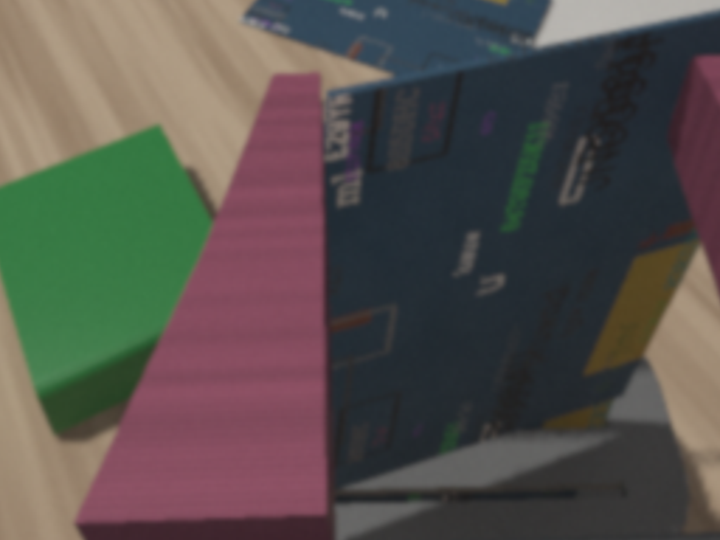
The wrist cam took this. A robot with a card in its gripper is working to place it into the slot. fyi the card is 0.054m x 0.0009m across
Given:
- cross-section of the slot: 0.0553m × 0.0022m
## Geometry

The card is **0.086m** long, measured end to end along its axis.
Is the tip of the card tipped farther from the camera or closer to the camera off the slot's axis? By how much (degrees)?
1° closer
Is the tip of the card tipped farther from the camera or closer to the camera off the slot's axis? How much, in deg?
1° closer
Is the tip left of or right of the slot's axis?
Right
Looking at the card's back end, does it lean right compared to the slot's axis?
Yes
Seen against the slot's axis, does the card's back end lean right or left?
Right
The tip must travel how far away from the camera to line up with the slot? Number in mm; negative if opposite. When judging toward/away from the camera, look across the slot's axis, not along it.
-2
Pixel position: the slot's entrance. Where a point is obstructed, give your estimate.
(455, 494)
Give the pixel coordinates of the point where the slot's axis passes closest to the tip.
(462, 457)
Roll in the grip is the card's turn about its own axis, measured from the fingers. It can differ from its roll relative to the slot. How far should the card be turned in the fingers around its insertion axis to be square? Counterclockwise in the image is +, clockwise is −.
-17°
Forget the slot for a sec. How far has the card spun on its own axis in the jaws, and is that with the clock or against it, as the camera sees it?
17 degrees against the clock
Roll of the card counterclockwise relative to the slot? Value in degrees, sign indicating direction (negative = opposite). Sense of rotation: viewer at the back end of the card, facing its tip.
17
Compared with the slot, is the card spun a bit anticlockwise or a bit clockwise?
anticlockwise
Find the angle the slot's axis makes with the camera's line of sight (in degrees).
22
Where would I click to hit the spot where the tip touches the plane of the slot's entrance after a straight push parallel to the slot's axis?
(462, 480)
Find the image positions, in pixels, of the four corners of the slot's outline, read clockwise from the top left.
(285, 490), (622, 482), (626, 497), (285, 505)
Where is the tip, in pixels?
(469, 443)
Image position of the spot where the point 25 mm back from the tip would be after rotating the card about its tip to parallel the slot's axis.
(485, 363)
